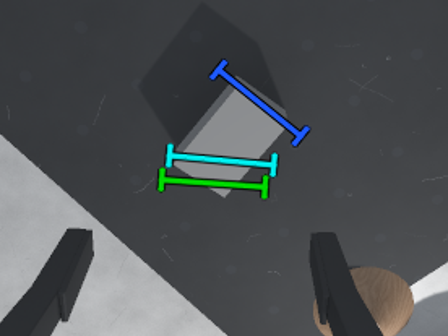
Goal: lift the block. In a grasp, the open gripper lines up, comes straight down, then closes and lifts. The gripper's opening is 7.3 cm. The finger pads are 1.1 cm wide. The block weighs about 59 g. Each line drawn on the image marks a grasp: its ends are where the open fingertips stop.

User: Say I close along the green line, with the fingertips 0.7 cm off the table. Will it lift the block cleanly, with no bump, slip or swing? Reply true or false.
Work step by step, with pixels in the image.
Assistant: Open fingertips: (161, 179) and (265, 187)
Way in: clear.
The fingers overlap it by 1.5 cm from their tips.
They meet a corner or a slope.
That's too steep for friction to hold.
Answer: false
